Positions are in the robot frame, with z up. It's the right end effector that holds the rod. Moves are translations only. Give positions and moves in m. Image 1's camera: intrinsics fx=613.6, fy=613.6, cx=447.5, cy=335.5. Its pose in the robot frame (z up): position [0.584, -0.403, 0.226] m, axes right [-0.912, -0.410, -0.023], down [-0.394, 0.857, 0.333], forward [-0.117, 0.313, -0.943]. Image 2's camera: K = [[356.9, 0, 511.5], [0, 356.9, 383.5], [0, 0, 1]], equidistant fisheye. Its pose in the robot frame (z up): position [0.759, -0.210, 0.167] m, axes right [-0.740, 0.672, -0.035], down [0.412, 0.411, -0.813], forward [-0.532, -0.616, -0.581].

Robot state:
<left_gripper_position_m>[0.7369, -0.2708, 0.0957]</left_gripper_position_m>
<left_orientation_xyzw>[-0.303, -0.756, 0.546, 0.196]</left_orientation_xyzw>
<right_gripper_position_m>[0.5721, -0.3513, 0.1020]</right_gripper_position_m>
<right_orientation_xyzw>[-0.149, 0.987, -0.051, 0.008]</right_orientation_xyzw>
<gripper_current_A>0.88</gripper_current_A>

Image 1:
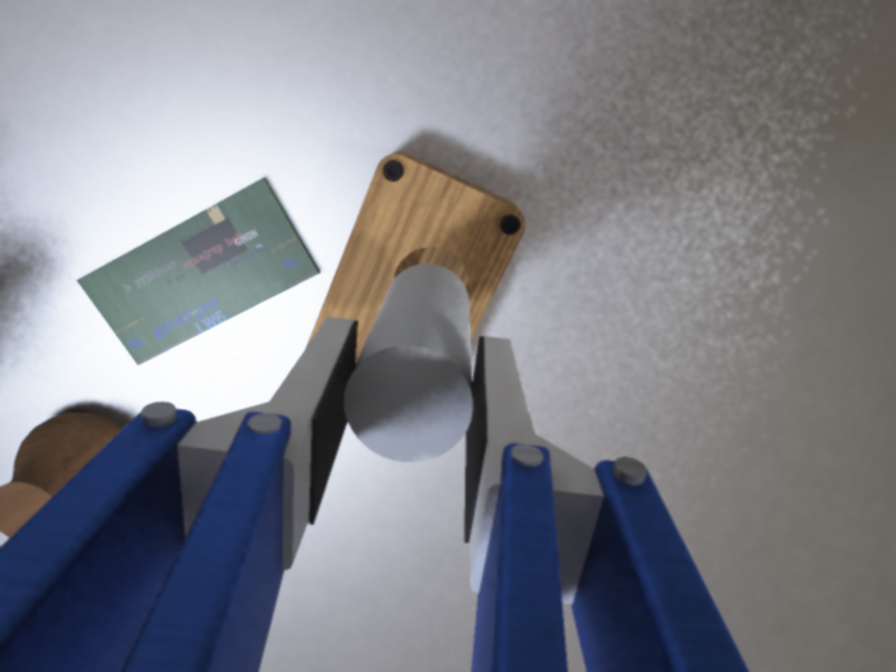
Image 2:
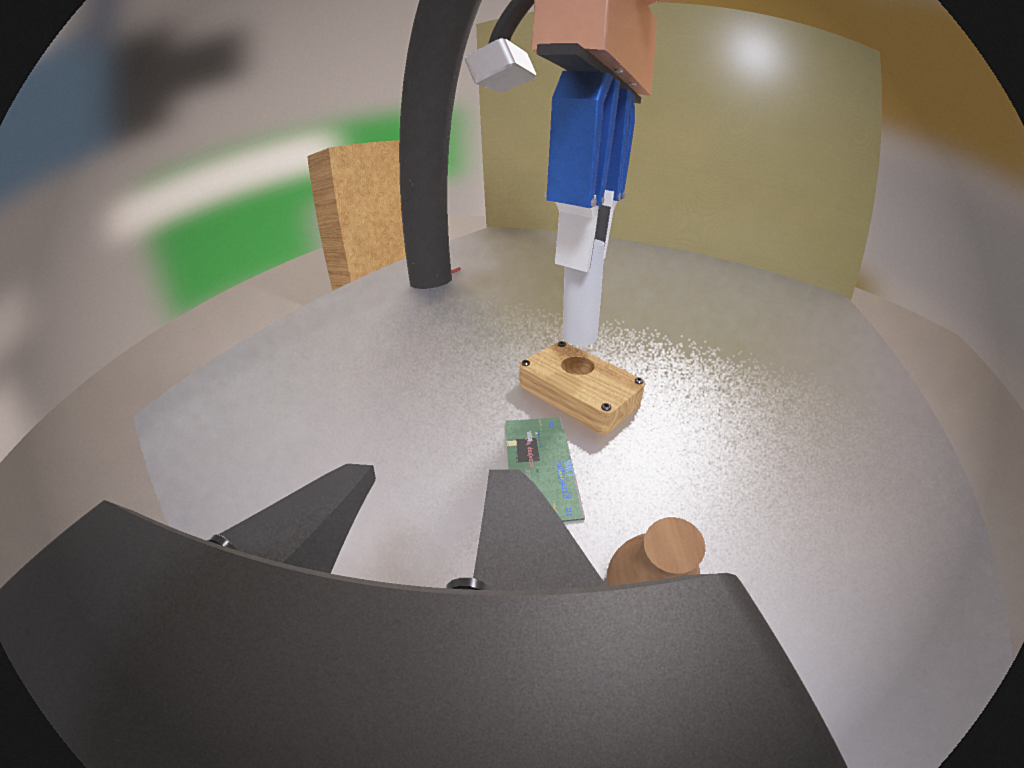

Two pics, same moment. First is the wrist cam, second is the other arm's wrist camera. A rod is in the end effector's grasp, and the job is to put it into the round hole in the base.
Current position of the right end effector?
[0.5721, -0.3513, 0.1020]
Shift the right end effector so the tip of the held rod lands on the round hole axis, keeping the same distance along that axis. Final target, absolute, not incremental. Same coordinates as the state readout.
[0.5721, -0.3513, 0.1020]
